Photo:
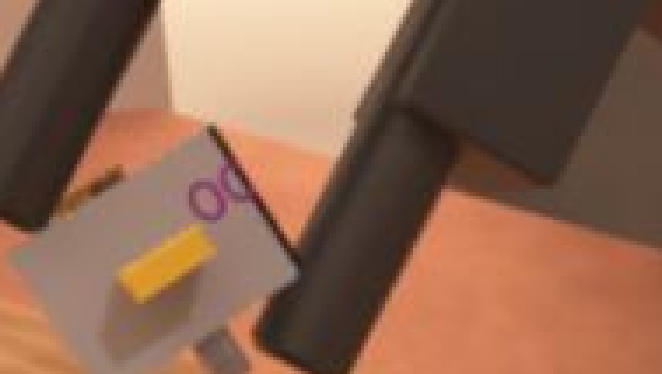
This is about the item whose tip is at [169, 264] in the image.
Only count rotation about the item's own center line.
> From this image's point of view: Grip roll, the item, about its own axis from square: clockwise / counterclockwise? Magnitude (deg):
29.7° clockwise
